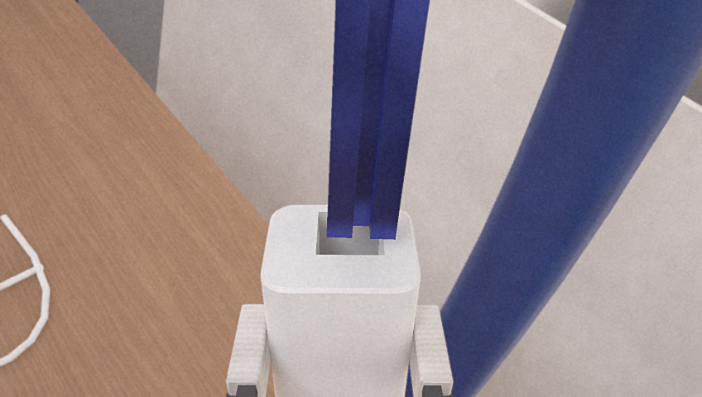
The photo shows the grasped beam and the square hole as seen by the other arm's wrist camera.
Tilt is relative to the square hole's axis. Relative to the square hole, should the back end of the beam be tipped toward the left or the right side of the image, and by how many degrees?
Toward the left side, 2 degrees

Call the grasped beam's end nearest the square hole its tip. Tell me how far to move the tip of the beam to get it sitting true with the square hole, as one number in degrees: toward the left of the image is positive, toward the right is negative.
-2°

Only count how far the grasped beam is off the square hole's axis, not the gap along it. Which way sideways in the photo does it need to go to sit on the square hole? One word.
left
